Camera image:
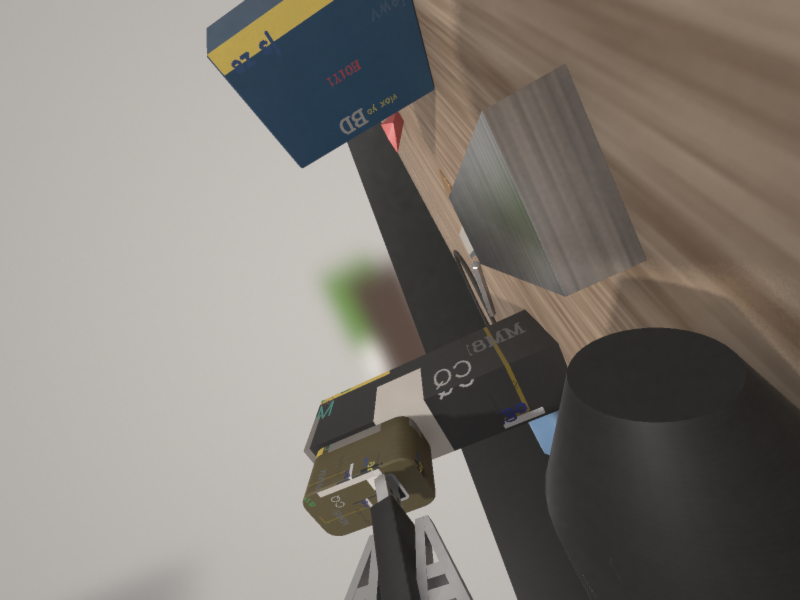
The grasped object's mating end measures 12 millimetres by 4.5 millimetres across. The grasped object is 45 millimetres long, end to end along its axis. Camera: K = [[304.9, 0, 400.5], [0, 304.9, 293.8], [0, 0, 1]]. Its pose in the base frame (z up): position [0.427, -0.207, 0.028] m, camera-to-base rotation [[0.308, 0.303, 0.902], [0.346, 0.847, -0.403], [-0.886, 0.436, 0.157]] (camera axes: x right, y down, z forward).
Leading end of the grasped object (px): [386, 485]
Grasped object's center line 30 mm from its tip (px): [404, 575]
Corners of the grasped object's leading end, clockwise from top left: [373, 479], [384, 472], [399, 492], [389, 499]
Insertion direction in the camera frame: [0.00, -0.34, 0.94]
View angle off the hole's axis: 53°
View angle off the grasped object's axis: 47°
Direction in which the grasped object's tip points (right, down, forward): [-0.21, -0.24, 0.95]
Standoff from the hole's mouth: 0.7 mm
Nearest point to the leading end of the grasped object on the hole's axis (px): [392, 490]
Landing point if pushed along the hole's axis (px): [386, 484]
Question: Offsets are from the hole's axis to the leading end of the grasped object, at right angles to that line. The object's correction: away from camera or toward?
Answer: Away from the camera.
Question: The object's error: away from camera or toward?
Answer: Toward the camera.
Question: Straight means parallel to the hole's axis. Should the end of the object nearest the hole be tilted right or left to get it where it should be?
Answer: right
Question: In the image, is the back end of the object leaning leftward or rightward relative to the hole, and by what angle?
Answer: Rightward, 12°
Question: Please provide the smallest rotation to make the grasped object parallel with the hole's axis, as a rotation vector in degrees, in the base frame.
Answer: [9, 10, 1]
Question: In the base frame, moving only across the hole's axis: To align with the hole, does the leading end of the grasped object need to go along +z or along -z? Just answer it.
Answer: -z
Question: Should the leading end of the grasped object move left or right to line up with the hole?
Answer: Right
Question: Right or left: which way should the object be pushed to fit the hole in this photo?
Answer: It should be pushed to the right.
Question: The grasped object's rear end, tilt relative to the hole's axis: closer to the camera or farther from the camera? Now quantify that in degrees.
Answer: Closer, 6°
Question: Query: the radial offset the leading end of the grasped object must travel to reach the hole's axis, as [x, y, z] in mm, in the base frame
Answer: [2.0, 2.2, -1.0]
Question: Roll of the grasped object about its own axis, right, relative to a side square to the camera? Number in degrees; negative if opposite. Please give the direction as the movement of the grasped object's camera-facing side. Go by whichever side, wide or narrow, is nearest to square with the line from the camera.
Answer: -20
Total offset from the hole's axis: 3.1 mm
